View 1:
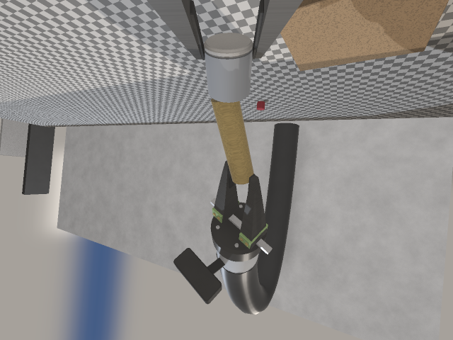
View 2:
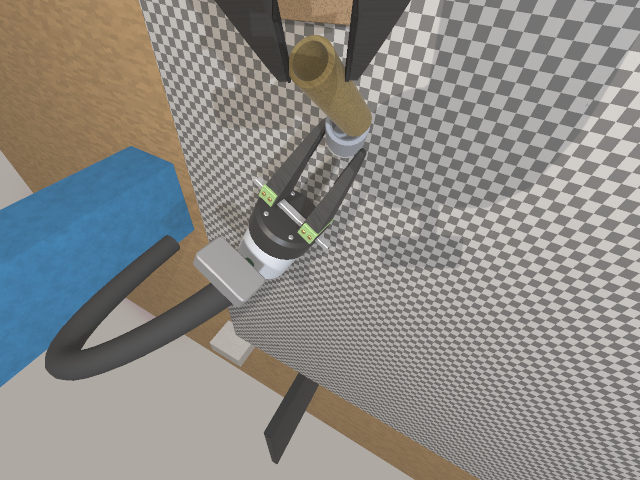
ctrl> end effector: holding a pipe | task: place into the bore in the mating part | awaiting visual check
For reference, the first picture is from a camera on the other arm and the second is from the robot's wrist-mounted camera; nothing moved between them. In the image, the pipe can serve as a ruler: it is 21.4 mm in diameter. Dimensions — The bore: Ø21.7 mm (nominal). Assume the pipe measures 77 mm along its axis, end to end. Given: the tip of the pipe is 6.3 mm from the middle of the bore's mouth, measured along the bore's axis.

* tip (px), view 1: (224, 96)
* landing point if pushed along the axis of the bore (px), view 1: (224, 89)
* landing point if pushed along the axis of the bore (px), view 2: (354, 123)
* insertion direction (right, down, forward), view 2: [0.02, 0.00, 1.00]
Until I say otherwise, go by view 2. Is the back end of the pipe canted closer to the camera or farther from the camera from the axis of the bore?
closer
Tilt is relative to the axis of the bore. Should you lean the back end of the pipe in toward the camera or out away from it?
away
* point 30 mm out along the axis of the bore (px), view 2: (351, 103)
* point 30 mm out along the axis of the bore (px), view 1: (229, 124)
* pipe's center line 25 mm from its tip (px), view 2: (345, 106)
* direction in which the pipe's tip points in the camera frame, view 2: [0.35, -0.05, 0.93]
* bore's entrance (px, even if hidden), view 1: (229, 91)
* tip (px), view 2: (355, 119)
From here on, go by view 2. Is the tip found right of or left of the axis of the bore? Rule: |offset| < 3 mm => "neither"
right
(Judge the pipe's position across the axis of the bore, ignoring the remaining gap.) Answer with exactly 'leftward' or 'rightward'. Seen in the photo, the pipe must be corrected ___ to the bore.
leftward
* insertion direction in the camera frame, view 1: [-0.02, -0.65, -0.76]
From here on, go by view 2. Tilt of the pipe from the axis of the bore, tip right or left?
right
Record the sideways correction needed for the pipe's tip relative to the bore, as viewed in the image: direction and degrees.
Left, 18.5°
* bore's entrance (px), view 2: (347, 122)
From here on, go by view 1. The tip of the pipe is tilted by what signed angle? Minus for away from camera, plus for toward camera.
-16.3°
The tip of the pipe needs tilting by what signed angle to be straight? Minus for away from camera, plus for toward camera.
+16.3°
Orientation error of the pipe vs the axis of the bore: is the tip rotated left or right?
left
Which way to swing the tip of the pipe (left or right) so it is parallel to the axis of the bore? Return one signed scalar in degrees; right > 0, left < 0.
+11.6
